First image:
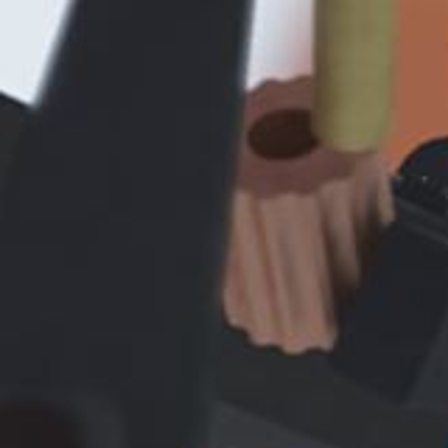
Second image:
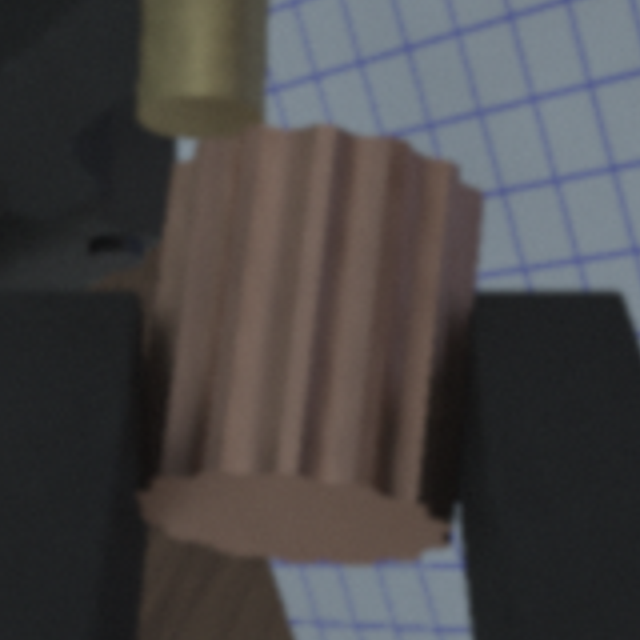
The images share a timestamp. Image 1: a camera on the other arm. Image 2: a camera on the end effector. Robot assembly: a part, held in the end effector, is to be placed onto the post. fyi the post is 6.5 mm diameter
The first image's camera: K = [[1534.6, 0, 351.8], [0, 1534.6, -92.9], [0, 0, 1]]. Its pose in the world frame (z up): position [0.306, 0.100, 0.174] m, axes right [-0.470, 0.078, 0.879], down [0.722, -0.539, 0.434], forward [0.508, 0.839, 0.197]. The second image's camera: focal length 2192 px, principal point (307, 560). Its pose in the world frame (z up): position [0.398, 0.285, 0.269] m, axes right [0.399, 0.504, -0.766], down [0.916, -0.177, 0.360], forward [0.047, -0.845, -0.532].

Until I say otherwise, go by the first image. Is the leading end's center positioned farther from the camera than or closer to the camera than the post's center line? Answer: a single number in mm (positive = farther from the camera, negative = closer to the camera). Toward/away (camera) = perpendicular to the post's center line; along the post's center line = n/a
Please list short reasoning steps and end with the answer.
The first image: leading end at (286, 133), post at (352, 125)
The second image: leading end at (328, 195), post at (201, 119)
Let g be the gap along the axis, d the offset away from the first image's camera, and s the offset to the right in the first image
s ≈ -5.3 mm
In the first image it looks 0.8 mm out along the axis: 0.8 g - 0.61 d - 0.02 s = 0.8
In the second image it looks 6.5 mm across the axis (right is positive): 0.53 d - 0.85 s = 6.5
Solving: g = 3.7 mm, d = 3.8 mm
So: +3.8
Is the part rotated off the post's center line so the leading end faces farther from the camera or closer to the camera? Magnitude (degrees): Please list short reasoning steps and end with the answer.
Leading end at (286, 133)
10 mm back along its center line: (301, 223)
If it were straight, that would be at (286, 227)
The difference has a component of 3.3 px farther from the camera
At about 7.77 px/mm, that's 3.3 / 7.77 = 0.4 mm
Its tail end leans asin(0.4 / 10) = 2° that way, so its leading end points closer to the camera
So: Closer, 2°
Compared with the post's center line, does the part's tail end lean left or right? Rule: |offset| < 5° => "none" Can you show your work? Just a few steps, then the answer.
Leading end at (286, 133)
10 mm back along its center line: (301, 223)
If it were straight, that would be at (286, 227)
The difference has a component of 14.7 px right
At about 11.63 px/mm, that's 14.7 / 11.63 = 1.3 mm
Its tail end leans asin(1.3 / 10) = 7° that way, so its leading end points left
So: Right
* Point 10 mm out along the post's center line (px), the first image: (350, 222)
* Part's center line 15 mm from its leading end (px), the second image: (296, 477)
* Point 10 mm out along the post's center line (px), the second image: (194, 310)
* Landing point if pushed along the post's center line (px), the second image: (330, 122)
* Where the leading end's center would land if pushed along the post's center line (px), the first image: (286, 96)
